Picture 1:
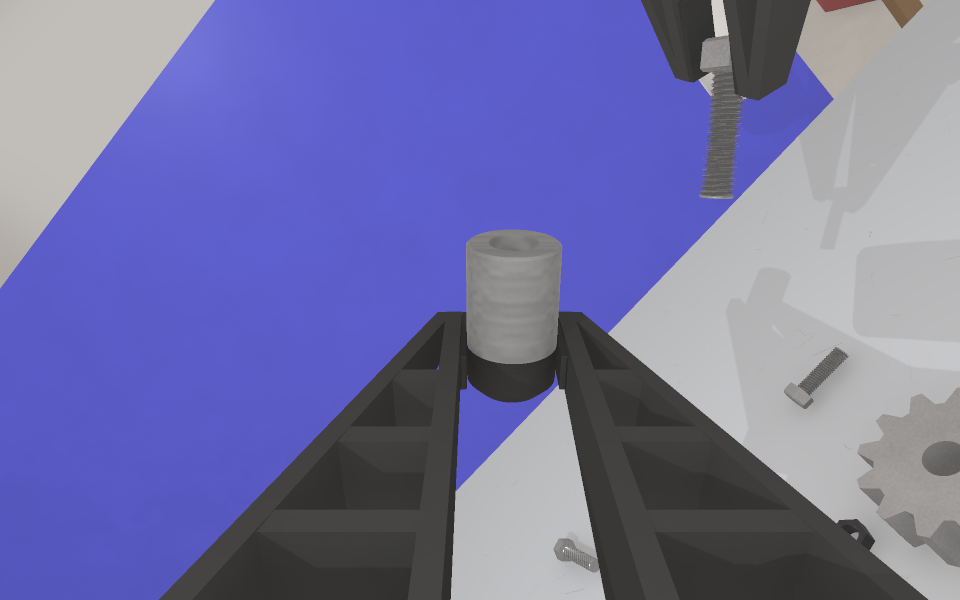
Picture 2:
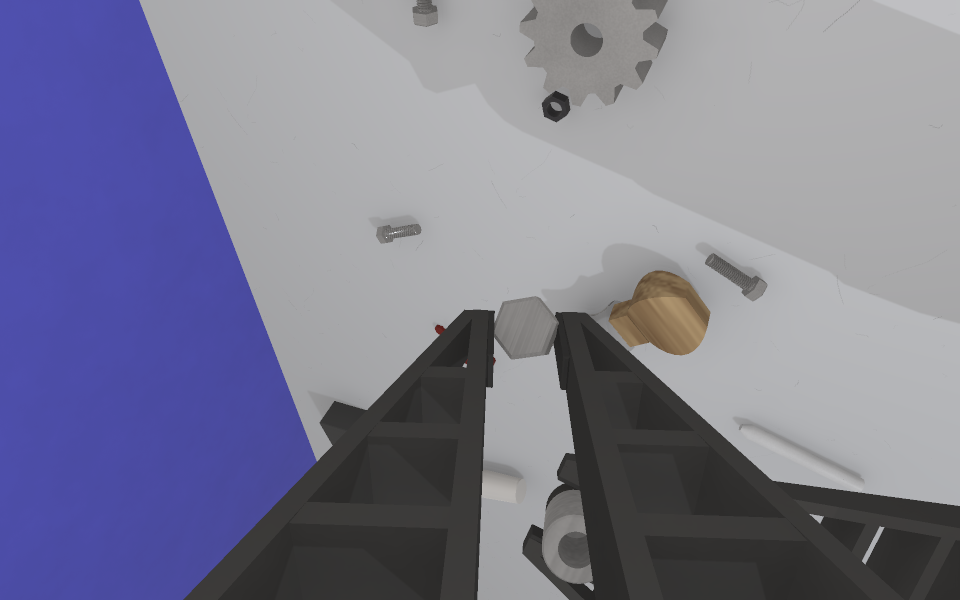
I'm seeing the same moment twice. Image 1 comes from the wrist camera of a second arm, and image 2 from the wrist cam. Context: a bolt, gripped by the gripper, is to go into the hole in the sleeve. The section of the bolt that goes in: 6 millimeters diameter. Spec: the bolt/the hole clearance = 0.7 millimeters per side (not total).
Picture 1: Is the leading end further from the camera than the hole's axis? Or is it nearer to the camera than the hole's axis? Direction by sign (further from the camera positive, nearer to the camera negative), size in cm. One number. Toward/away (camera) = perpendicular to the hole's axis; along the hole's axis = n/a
3.17

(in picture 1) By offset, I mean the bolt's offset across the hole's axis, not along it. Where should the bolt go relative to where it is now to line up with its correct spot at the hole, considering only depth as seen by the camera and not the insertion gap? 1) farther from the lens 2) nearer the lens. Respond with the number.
2
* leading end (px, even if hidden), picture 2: (549, 331)
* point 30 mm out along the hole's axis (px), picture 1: (519, 11)
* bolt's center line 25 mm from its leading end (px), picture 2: (524, 328)
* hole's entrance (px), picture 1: (514, 242)
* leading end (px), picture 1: (716, 197)
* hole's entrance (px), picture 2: (576, 550)
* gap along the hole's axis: 0.10 cm

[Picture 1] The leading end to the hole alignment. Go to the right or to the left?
left

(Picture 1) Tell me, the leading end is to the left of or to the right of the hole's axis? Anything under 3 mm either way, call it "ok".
right
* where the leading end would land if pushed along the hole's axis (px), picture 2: (549, 331)
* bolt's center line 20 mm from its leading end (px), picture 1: (729, 79)
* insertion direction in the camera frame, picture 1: [0.00, 0.92, 0.40]
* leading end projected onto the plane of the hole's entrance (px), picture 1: (715, 202)

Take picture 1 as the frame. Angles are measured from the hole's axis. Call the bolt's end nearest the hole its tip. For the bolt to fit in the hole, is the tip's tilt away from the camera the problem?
No

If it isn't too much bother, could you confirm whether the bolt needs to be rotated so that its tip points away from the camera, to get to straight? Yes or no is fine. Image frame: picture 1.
Yes

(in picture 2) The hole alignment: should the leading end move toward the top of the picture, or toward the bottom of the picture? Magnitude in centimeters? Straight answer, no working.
down, 4.38 cm
